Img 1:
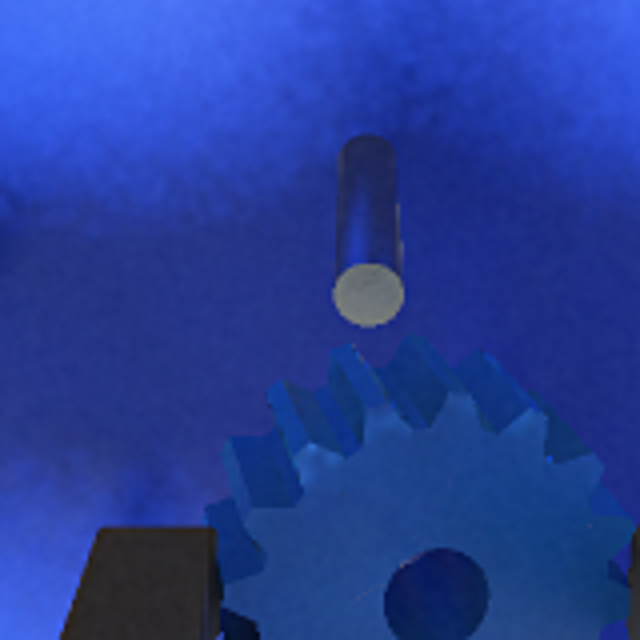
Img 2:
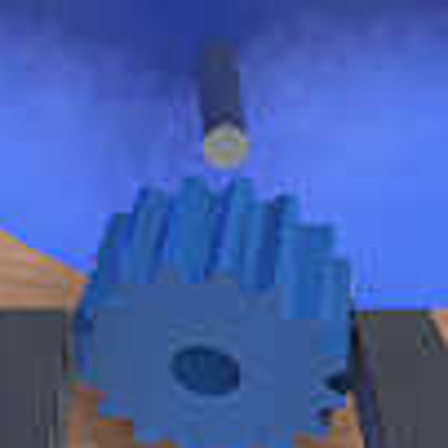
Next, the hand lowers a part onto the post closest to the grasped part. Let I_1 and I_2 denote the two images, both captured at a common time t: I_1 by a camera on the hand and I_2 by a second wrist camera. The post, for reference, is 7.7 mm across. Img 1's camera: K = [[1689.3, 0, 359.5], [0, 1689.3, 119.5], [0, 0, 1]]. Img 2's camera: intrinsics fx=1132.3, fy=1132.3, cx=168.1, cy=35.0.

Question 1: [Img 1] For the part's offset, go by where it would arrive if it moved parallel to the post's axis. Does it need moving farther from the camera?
No.
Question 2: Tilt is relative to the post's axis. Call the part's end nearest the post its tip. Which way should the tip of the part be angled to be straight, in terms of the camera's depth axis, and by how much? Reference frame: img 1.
Toward the camera, 11.6°
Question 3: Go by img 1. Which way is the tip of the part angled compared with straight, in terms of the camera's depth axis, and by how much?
Away from the camera, 11.6°
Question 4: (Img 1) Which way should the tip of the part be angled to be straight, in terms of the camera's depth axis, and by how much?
Toward the camera, 11.6°
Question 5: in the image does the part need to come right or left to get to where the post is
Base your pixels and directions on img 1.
left
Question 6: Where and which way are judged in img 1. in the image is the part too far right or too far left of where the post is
too far right
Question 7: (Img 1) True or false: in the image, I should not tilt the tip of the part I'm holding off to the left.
True
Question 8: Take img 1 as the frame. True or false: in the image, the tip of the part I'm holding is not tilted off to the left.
False
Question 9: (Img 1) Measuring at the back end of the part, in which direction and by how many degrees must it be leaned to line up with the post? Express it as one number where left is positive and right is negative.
+11.1°
